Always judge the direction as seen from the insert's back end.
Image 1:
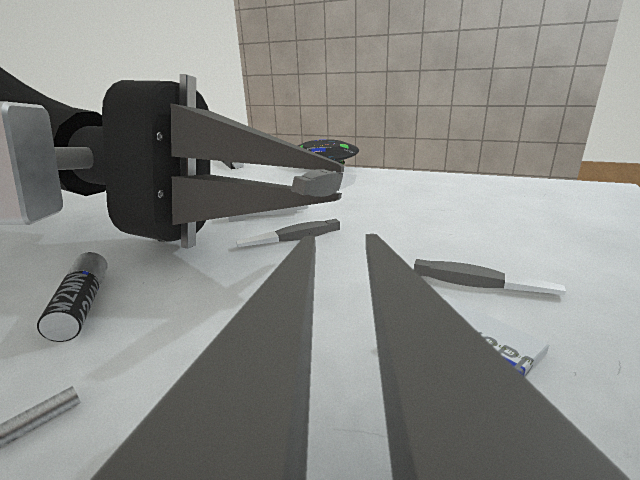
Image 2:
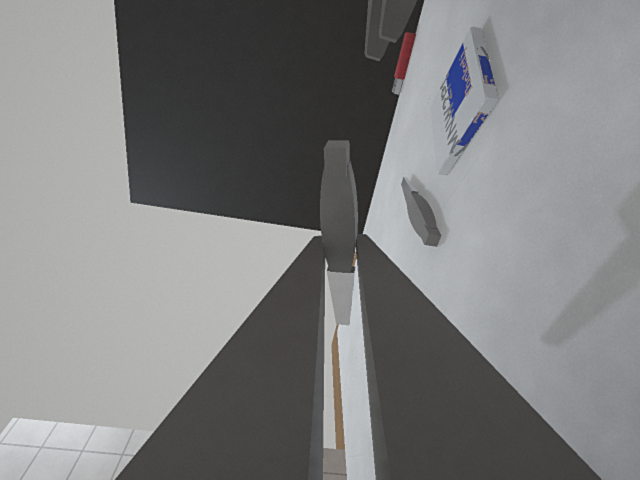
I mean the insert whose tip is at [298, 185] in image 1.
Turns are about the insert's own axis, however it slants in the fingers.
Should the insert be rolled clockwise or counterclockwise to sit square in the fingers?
clockwise
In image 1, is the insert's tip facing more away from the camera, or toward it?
toward
